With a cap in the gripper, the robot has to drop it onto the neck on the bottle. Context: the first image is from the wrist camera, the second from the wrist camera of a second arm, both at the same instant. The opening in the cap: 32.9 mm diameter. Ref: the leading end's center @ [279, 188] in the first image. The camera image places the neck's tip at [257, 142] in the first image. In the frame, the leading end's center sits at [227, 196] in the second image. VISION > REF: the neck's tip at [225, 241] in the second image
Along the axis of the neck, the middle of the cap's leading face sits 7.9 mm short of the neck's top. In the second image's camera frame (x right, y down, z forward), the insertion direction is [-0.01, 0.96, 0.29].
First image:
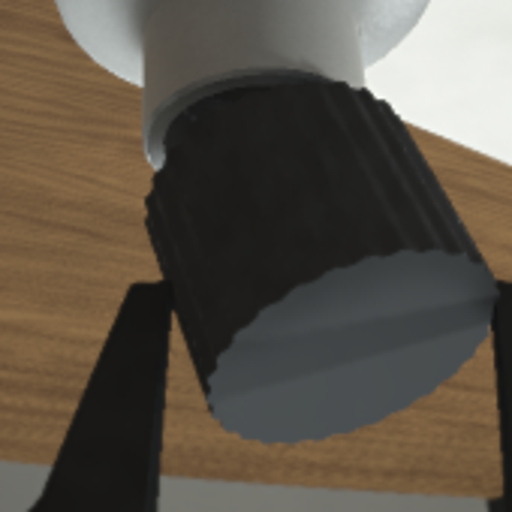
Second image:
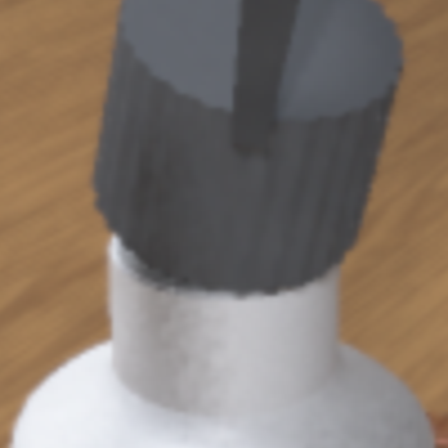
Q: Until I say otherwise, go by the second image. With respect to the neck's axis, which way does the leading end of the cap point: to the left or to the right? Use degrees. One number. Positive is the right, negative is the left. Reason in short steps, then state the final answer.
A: Leading end at [227, 196]
10 mm back along its center line: [239, 140]
If it were straight, that would be at [228, 129]
The difference has a component of 11.5 px to the right
At about 7.45 px/mm, that's 11.5 / 7.45 = 1.5 mm
Its rear end leans asin(1.5 / 10) = 9° that way, so its leading end points to the left
So: -9
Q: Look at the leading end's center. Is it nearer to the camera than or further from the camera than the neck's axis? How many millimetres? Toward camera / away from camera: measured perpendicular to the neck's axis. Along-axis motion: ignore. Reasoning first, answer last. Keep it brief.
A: The second image: leading end at [227, 196], neck at [225, 241]
The first image: leading end at [279, 188], neck at [257, 142]
Let g be the gap along the axis, d the offset away from the second image's camera, and s the offset to the right in the second image
s ≈ 0.3 mm
In the second image it looks 6.0 mm out along the axis: 0.9 g + 0.44 d = 6.0
In the first image it looks 2.4 mm across the axis (right is positive): -1.0 d - 0.06 s = 2.4
Solving: g = 7.8 mm, d = -2.4 mm
So: nearer, 2.4 mm
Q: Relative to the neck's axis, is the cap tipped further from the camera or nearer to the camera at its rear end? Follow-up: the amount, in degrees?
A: nearer, 16°
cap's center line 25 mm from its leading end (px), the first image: [347, 333]
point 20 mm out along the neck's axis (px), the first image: [267, 271]
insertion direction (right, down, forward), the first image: [-0.10, -0.91, 0.40]
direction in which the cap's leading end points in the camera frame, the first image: [-0.35, -0.78, 0.52]
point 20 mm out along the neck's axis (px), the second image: [226, 107]
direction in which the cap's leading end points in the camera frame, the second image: [-0.17, 0.83, 0.53]
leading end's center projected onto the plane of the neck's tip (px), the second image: [227, 249]
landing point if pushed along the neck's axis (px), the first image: [275, 139]
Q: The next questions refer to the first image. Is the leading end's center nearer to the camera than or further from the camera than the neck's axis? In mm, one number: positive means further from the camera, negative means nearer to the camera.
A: -0.4
